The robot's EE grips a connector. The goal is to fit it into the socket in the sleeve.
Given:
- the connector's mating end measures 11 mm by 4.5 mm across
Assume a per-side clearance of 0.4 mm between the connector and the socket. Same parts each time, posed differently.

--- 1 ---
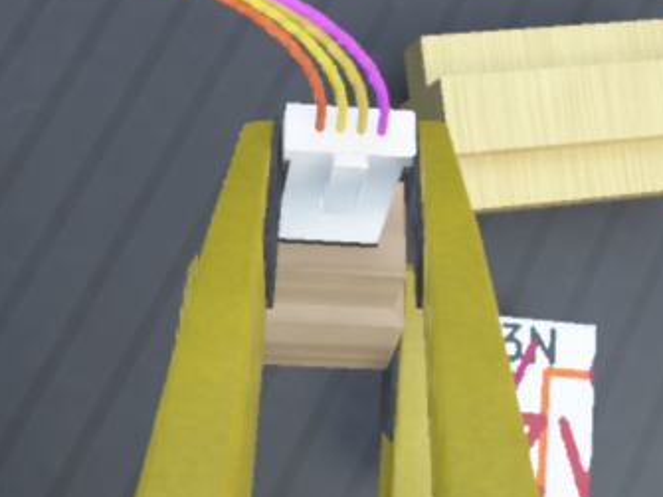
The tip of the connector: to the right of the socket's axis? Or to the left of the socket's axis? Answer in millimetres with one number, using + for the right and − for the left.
0.1
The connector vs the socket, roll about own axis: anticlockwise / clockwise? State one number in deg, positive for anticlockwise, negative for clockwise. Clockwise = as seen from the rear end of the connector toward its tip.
0.0
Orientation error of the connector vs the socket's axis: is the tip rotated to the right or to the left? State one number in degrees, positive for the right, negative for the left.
0.0
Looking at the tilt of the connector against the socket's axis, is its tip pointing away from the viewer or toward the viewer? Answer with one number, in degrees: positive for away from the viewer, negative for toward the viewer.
-0.2
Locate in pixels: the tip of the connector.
[325, 222]
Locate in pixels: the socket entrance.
[324, 222]
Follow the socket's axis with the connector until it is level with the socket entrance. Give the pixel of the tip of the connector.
[324, 225]
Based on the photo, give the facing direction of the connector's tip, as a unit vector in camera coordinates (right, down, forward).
[-0.13, 0.57, 0.81]
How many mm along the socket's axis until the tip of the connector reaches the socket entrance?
0.7 mm

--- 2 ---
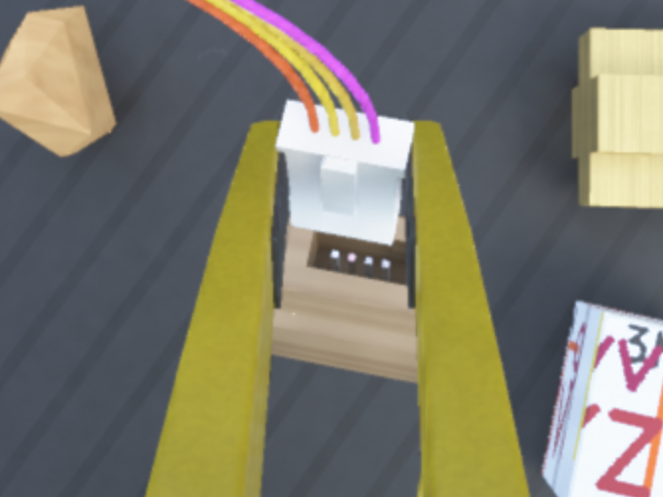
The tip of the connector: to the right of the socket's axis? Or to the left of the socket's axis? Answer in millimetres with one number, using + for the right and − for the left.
-1.5
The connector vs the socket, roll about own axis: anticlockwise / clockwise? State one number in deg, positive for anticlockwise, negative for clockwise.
-0.1
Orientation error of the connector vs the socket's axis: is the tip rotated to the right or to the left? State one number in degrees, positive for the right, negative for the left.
-0.7
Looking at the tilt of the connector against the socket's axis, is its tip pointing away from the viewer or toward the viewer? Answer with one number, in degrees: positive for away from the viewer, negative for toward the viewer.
-2.4
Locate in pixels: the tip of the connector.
[345, 217]
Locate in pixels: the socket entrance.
[360, 254]
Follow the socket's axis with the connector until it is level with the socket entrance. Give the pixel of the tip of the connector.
[347, 252]
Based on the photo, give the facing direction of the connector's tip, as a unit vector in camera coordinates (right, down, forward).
[0.00, 0.52, 0.85]
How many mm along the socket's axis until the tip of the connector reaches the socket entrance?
11.6 mm

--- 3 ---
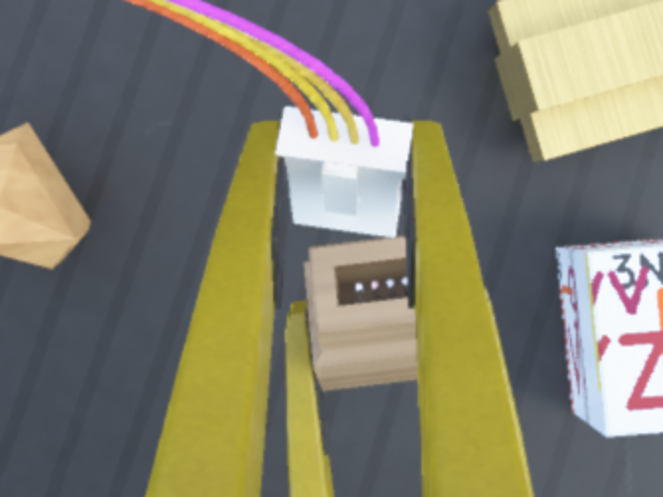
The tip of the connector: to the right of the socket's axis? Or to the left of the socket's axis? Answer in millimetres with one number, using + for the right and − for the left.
-2.3
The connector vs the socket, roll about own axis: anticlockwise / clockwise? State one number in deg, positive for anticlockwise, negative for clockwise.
-14.6
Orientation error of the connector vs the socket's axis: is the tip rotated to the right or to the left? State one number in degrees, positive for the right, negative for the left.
-3.5
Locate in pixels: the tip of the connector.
[347, 211]
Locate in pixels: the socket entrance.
[381, 280]
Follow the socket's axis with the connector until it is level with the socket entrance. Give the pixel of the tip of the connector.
[364, 287]
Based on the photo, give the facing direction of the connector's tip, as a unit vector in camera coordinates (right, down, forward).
[0.01, 0.48, 0.88]
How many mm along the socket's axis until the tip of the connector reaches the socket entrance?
28.4 mm

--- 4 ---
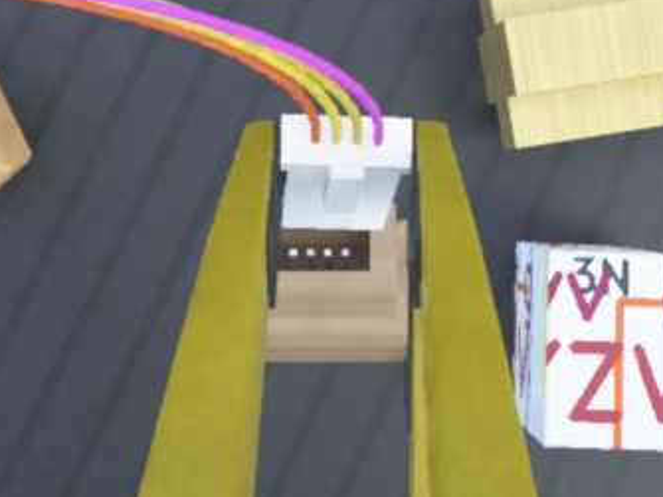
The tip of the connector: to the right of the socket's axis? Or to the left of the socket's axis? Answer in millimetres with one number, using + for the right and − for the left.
1.8
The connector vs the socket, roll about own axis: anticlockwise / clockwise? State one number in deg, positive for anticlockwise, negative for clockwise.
0.2
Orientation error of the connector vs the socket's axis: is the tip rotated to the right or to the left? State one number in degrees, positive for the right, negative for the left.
-5.7
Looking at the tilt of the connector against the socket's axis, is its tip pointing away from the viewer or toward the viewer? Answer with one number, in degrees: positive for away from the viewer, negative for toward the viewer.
0.7
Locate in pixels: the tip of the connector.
[331, 209]
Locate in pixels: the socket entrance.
[318, 248]
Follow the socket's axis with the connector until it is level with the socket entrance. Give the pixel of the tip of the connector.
[333, 239]
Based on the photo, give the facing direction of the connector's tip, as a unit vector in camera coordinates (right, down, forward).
[-0.09, 0.46, 0.88]
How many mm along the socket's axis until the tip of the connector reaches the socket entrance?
10.5 mm

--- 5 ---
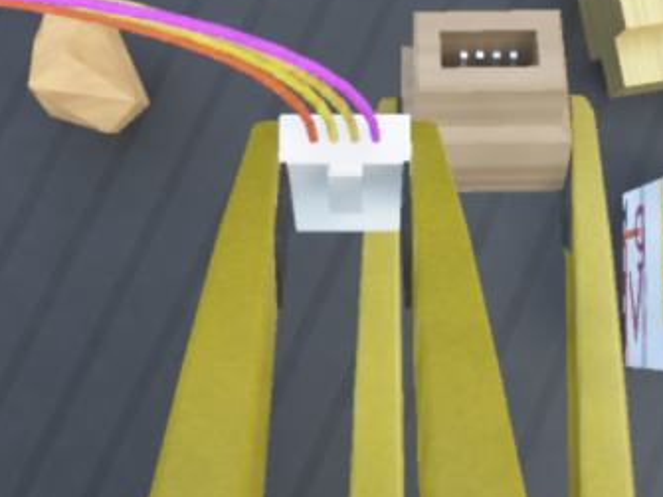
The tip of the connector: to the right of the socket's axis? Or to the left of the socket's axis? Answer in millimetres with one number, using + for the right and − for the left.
-15.8
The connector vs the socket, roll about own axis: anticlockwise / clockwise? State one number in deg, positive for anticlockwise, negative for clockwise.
0.0
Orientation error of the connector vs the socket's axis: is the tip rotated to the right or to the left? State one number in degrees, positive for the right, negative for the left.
-1.4
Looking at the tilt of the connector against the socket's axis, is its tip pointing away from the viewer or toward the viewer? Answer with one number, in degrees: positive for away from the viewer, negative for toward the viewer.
4.9
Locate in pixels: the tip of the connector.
[348, 211]
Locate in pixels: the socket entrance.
[489, 48]
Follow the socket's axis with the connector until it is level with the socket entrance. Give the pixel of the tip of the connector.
[349, 229]
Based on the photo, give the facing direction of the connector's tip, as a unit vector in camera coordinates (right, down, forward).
[0.01, 0.48, 0.88]
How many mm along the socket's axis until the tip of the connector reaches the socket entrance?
4.7 mm

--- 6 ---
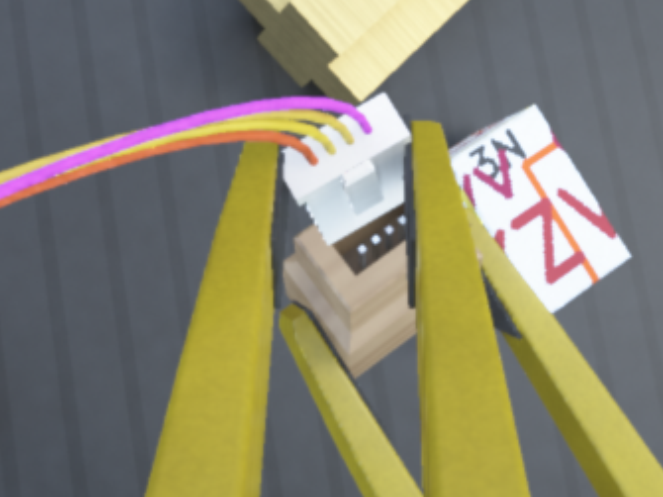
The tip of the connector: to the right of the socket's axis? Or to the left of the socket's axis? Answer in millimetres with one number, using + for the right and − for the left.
-2.3
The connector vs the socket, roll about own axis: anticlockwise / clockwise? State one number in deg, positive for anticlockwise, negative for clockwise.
-7.3
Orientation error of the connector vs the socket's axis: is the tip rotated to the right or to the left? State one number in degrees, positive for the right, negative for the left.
5.5
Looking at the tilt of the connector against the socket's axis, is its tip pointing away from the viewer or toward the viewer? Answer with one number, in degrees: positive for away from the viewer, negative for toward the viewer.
4.6
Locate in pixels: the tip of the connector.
[362, 203]
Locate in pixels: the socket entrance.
[382, 230]
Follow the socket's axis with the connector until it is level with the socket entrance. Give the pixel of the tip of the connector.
[363, 243]
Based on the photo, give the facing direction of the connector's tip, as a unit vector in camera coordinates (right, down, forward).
[0.11, 0.40, 0.91]
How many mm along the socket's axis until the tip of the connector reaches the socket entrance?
13.6 mm

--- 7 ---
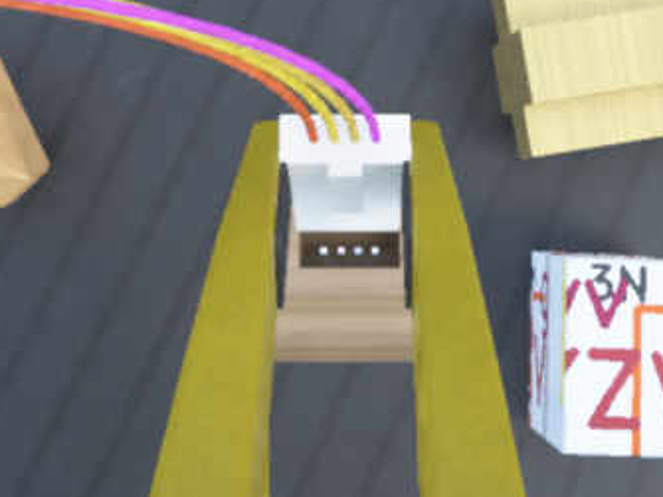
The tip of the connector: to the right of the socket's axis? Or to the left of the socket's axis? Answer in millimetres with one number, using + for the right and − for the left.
0.0
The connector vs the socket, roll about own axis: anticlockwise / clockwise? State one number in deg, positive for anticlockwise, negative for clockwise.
0.0
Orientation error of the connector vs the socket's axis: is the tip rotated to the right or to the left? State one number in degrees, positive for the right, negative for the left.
0.0
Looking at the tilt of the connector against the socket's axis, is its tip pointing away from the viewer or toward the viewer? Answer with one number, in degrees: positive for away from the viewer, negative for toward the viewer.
0.0
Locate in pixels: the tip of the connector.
[348, 211]
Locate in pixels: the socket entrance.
[349, 246]
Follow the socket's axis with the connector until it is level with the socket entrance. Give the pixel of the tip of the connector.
[349, 246]
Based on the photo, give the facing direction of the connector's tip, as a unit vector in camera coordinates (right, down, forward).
[0.01, 0.48, 0.88]
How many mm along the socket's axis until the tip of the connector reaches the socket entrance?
11.8 mm
